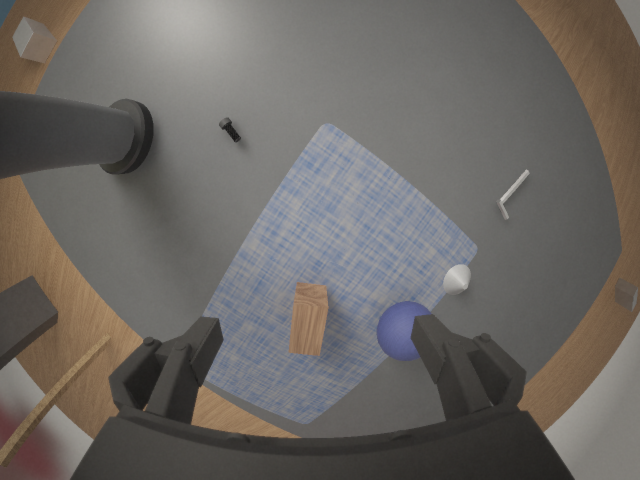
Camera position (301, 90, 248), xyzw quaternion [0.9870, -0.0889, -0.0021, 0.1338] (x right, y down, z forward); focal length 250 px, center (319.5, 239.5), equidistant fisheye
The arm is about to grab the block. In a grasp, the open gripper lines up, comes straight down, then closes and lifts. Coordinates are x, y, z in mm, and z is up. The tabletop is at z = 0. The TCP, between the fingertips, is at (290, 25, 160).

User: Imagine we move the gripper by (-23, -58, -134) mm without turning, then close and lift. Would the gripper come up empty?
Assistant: No

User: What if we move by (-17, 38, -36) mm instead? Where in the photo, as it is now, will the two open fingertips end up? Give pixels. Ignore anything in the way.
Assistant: (196, 236) and (353, 234)

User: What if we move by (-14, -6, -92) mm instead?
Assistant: (246, 270) and (354, 270)

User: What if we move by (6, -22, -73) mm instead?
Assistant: (271, 295) and (387, 293)

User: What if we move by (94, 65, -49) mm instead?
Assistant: (384, 148) and (502, 162)

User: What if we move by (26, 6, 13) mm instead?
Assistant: (265, 329) and (476, 316)

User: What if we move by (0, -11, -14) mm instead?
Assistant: (236, 330) and (403, 327)

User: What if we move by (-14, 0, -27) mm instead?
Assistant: (214, 303) and (370, 304)

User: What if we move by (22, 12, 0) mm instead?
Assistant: (260, 300) and (457, 293)
